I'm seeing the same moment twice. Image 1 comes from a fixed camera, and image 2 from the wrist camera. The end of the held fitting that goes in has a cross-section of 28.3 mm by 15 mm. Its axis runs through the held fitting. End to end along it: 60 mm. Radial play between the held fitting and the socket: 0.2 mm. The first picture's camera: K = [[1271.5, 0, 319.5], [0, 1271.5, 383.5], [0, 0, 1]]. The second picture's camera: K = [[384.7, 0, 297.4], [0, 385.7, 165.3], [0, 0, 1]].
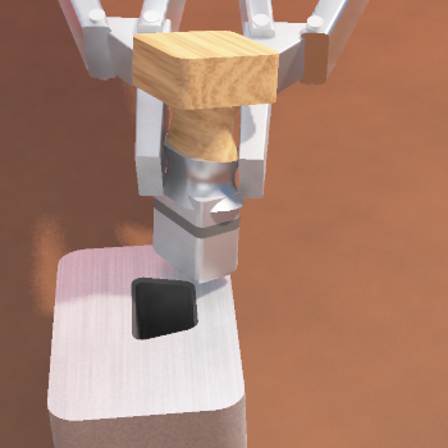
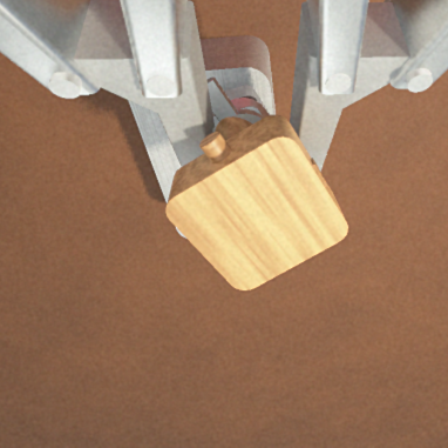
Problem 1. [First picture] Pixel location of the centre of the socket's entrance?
(164, 306)
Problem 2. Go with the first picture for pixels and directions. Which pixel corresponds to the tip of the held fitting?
(197, 263)
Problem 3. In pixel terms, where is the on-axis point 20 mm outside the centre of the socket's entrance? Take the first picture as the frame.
(158, 241)
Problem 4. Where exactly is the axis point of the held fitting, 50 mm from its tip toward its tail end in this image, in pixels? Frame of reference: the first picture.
(204, 82)
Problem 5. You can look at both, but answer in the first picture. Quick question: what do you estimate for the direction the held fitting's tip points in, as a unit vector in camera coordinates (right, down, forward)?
[-0.08, 0.89, 0.44]
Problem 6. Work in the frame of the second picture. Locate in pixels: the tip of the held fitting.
(248, 119)
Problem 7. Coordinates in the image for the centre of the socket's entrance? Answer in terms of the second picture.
(228, 151)
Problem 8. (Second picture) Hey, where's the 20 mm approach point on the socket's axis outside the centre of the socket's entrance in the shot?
(224, 186)
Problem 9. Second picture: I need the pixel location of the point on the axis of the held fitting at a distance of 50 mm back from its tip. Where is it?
(258, 196)
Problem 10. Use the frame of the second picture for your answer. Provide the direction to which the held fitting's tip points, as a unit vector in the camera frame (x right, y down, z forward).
[-0.16, -0.46, 0.87]
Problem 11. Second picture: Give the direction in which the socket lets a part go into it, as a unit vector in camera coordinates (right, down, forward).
[-0.07, -0.62, 0.78]
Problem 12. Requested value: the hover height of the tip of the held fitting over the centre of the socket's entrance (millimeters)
3 mm
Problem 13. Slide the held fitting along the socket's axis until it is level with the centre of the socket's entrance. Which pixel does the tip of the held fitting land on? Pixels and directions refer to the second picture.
(248, 114)
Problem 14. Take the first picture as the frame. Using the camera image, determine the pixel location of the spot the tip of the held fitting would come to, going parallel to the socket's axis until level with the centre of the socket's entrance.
(198, 273)
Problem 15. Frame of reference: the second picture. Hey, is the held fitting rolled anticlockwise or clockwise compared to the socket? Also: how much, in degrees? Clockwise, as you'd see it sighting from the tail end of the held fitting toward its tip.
anticlockwise, 24°
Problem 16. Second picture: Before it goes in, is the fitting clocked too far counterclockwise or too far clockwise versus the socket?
counterclockwise
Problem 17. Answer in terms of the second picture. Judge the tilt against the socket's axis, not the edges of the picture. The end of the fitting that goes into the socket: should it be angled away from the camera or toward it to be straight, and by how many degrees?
Toward the camera, 11°
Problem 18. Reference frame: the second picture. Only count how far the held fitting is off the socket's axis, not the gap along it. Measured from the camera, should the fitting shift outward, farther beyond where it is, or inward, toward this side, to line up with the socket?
Outward
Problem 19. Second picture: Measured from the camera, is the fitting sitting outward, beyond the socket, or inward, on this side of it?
Inward
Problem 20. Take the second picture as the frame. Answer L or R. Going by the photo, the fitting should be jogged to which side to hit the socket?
L
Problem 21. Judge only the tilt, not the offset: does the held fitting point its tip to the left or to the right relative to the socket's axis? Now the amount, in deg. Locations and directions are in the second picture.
left, 3°
